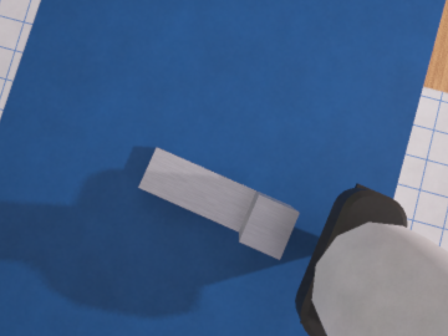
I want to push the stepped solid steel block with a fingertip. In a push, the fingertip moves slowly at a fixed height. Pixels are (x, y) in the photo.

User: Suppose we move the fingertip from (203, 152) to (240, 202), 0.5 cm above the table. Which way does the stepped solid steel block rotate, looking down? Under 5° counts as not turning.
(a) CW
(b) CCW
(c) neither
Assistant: b
